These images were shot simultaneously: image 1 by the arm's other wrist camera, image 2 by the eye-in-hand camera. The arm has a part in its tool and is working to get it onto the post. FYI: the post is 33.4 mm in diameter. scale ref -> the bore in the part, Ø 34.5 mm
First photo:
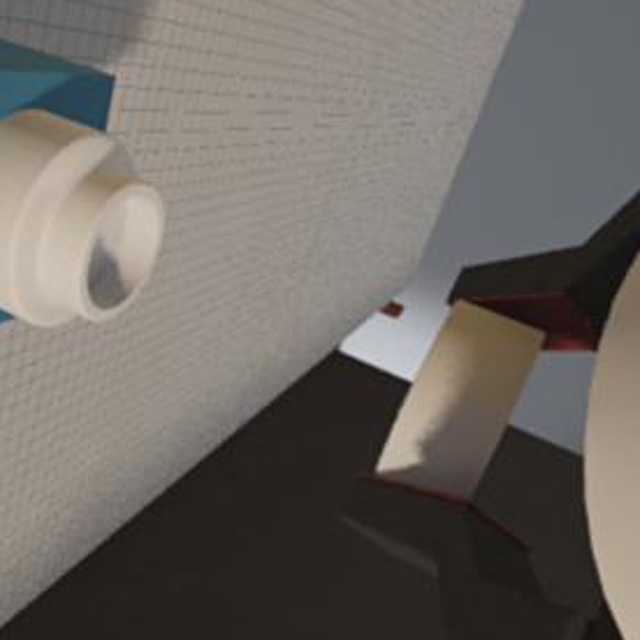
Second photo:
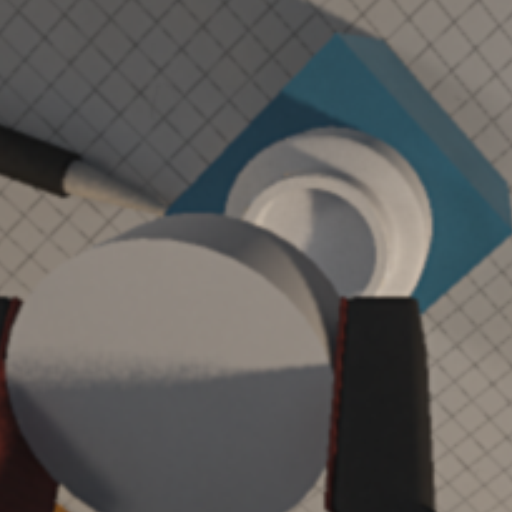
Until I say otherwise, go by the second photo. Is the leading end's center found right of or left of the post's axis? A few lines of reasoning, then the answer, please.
Leading end at (217,354), post at (313,251)
Gap along the axis ≈ 69.2 mm
Pushed straight on, it lands at (319,243)
Its miss has a component of 6.8 px right
Scale that way ≈ 4.62 px/mm
Offset = 6.8 / 4.62 = 1.5 mm
=> Right

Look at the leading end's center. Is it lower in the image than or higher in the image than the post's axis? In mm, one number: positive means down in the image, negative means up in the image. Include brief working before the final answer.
Leading end at (217,354), post at (313,251)
Gap along the axis ≈ 69.2 mm
Pushed straight on, it lands at (319,243)
Its miss has a component of 8.5 px up in the image
Scale that way ≈ 4.59 px/mm
Offset = 8.5 / 4.59 = 1.9 mm
=> -1.9

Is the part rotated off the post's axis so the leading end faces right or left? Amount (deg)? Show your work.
Leading end at (217,354)
10 mm back along its center line: (191,382)
If it were straight, that would be at (191,382)
The difference has a component of 0.0 px left
At about 8.09 px/mm, that's 0.0 / 8.09 = 0.0 mm
Its back end leans asin(0.0 / 10) = 0° that way
=> 0°

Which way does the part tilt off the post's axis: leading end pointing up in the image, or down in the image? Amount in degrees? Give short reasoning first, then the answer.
Leading end at (217,354)
10 mm back along its center line: (191,382)
If it were straight, that would be at (191,382)
The difference has a component of 0.0 px up in the image
At about 7.57 px/mm, that's 0.0 / 7.57 = 0.0 mm
Its back end leans asin(0.0 / 10) = 0° that way
=> 0°
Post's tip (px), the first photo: (124,253)
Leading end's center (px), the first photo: (417,392)
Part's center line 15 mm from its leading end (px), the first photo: (495,426)
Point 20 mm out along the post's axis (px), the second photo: (292,275)
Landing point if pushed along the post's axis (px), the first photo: (123,263)

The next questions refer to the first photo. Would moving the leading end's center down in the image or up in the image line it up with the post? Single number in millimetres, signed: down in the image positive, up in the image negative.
-2.0

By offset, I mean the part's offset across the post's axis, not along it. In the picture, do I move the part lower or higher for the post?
Move it higher in the picture.
